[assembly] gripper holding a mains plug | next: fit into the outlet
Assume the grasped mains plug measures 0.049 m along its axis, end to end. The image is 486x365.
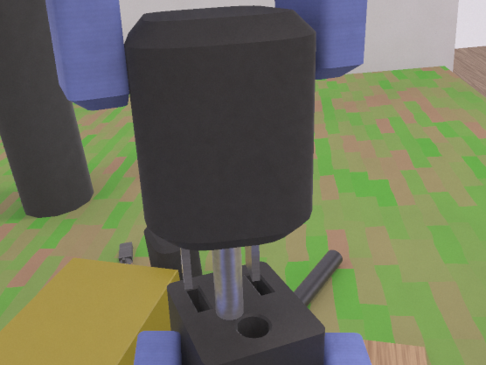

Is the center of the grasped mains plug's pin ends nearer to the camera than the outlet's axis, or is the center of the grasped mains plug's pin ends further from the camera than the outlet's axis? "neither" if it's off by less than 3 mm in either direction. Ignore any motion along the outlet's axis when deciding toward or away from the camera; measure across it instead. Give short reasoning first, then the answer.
Leading end at (224, 292), outlet at (239, 305)
Gap along the axis ≈ 2.7 mm
Pushed straight in, it lands at (225, 305)
Its miss has a component of 0.8 px further from the camera
Scale that way ≈ 3.41 px/mm
Offset = 0.8 / 3.41 = 0.2 mm
Answer: neither

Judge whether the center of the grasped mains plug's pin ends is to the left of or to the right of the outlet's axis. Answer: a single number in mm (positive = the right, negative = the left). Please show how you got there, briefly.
Leading end at (224, 292), outlet at (239, 305)
Gap along the axis ≈ 2.7 mm
Pushed straight in, it lands at (225, 305)
Its miss has a component of 14.6 px to the left
Scale that way ≈ 5.44 px/mm
Offset = 14.6 / 5.44 = 2.7 mm
Answer: -2.7

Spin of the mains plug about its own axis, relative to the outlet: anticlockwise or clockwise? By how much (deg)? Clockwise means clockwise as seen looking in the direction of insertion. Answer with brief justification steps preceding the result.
Across its leading end, its midline runs from (185, 297) to (262, 288)
Matched to the outlet, that would run from (187, 302) to (259, 283)
So it's rolled about 13° clockwise
Answer: clockwise, 13 degrees
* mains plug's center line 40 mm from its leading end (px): (212, 72)
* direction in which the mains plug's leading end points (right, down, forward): [0.07, 0.93, 0.35]
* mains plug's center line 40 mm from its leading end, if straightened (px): (214, 72)
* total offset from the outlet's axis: 2.7 mm
